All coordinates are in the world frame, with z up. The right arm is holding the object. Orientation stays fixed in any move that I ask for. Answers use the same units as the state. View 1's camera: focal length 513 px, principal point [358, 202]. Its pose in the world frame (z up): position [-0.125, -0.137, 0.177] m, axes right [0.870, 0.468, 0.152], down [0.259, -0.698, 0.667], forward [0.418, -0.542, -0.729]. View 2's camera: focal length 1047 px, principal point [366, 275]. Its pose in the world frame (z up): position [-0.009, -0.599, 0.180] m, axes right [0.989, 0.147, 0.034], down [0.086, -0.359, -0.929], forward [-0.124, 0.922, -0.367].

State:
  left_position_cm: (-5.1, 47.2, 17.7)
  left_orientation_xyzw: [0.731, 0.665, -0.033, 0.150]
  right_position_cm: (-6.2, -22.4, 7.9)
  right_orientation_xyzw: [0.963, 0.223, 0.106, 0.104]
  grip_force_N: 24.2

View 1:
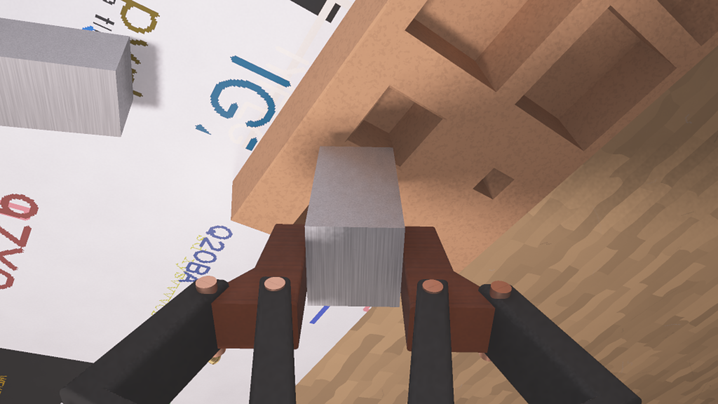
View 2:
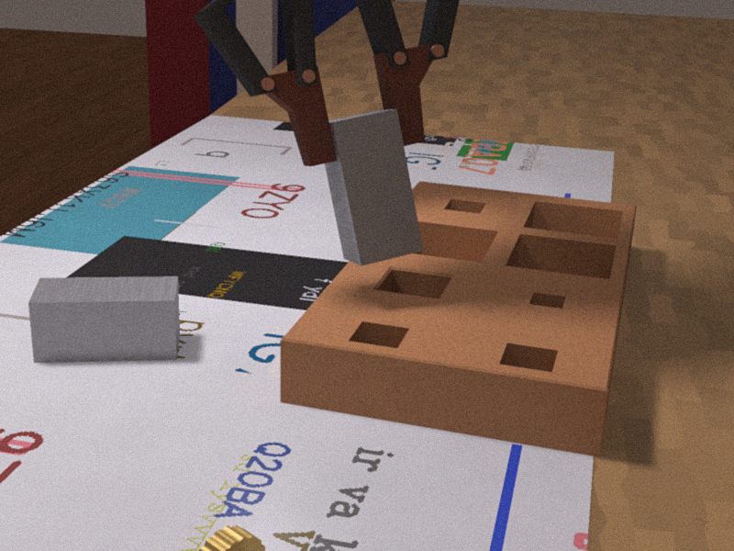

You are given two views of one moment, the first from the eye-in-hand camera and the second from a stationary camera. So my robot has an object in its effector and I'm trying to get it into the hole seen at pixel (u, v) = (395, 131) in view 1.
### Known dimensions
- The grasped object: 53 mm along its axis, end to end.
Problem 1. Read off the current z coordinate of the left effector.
17.7 cm
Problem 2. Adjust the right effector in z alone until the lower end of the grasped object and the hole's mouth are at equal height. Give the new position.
(-6.2, -22.4, 6.3)
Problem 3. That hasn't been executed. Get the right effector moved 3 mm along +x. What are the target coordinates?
(-5.9, -22.4, 7.9)
